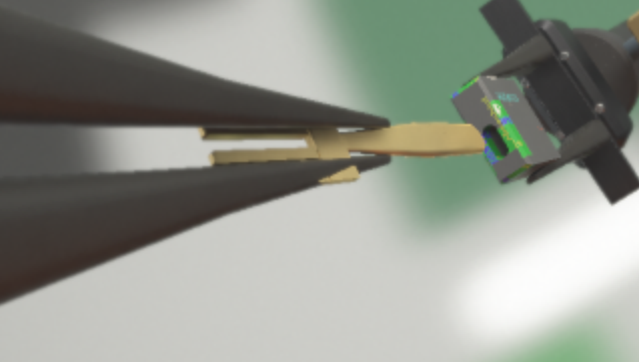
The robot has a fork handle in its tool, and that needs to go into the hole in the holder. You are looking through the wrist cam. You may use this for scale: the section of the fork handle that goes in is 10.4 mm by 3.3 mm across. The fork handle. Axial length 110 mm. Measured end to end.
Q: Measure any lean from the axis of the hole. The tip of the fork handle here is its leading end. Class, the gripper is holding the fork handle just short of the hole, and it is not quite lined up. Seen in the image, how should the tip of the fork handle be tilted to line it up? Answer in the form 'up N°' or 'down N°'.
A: up 2°
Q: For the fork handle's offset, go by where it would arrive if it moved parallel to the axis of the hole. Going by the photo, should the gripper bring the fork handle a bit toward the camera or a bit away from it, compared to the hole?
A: A bit away from the camera, 1.9 mm.
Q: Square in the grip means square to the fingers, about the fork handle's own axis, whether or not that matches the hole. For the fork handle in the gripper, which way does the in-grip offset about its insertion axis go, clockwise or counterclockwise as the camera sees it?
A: counterclockwise
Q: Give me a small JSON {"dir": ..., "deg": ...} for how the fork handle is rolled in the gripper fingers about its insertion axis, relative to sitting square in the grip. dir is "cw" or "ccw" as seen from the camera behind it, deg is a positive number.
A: {"dir": "ccw", "deg": 29}
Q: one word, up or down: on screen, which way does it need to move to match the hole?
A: down
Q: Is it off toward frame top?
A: Yes
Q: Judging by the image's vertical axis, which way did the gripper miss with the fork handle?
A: Up
